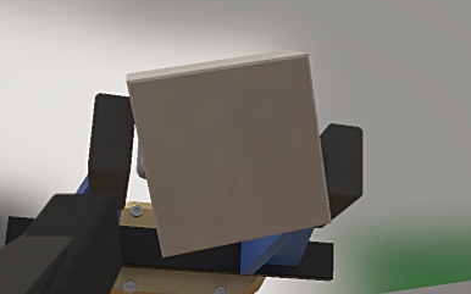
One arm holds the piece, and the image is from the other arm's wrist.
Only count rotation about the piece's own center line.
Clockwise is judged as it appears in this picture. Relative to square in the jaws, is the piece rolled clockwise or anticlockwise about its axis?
anticlockwise
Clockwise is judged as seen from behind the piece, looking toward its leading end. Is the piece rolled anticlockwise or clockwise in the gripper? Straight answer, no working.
clockwise
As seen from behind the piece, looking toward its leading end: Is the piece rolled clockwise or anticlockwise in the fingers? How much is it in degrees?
clockwise, 16.8 degrees
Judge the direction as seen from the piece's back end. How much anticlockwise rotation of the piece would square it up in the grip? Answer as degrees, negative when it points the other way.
16.8
